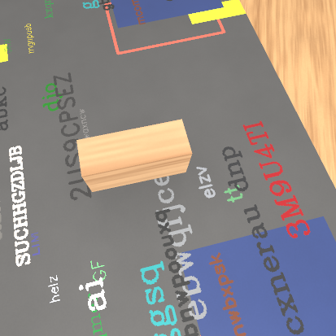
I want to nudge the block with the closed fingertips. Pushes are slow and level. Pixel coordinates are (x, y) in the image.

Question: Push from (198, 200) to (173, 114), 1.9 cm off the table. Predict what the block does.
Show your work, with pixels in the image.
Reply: In the image, it goes mostly up.
The center of mass is at (134, 157).
The push's line passes right of the center of mass.
Pushing up, right of the center of mass, turns it counterclockwise.
Answer: It slides, and turns counterclockwise by about 55° (seen from above).
